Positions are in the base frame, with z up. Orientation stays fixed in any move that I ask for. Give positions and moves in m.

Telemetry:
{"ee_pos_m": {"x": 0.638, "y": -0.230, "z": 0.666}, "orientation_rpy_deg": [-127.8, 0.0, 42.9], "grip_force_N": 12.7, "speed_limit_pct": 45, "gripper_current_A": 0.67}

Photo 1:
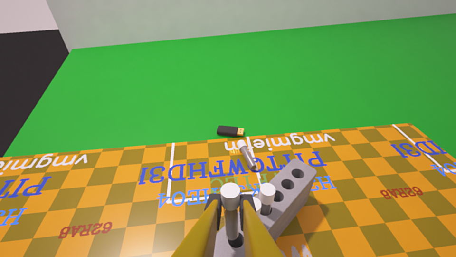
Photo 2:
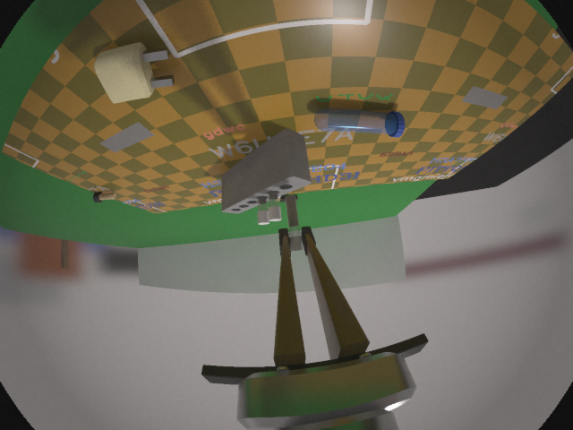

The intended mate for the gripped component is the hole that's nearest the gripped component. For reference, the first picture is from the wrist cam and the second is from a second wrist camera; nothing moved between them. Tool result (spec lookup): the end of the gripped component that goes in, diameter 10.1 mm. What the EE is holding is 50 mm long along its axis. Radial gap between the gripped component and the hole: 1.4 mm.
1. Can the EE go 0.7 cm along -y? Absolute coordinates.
{"x": 0.638, "y": -0.237, "z": 0.666}
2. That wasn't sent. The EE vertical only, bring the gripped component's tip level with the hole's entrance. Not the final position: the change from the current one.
{"x": 0.000, "y": 0.000, "z": -0.010}
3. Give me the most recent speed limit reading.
45%
